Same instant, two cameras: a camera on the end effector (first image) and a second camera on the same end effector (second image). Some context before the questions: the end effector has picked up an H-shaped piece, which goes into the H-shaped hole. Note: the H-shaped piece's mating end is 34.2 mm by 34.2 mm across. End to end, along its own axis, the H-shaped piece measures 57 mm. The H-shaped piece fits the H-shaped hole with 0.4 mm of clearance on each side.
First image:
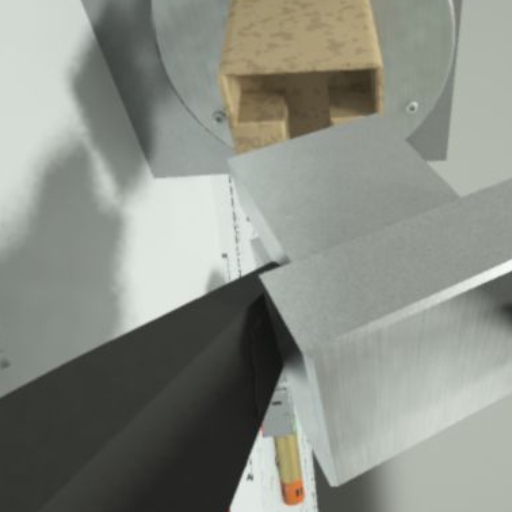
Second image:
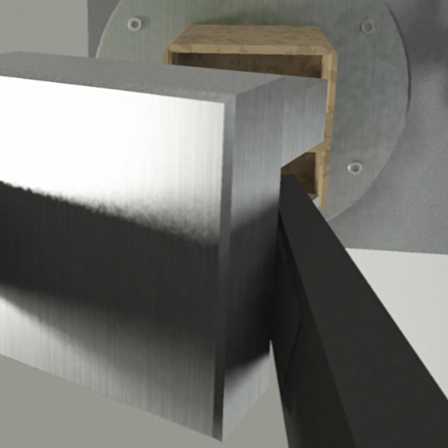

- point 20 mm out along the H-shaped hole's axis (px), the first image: (311, 187)
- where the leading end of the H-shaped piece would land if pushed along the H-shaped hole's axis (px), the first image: (310, 139)
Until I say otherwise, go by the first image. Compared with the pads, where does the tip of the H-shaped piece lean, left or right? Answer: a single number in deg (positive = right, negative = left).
-35
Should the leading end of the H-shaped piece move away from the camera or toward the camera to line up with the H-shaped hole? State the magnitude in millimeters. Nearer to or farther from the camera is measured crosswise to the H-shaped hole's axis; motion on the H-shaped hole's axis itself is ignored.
toward, 0.3 mm
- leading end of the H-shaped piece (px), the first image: (312, 195)
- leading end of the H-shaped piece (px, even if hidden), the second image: (241, 153)
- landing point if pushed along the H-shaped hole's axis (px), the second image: (244, 128)
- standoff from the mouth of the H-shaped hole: 22.4 mm
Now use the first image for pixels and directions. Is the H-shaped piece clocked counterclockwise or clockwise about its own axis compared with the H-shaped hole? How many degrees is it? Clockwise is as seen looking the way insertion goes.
0 deg
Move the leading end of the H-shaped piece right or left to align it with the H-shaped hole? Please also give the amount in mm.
left, 0.2 mm
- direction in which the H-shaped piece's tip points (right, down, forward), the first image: [-0.50, -0.68, 0.54]
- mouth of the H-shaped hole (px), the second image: (245, 129)
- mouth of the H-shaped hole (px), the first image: (309, 138)
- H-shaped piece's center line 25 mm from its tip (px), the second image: (181, 185)
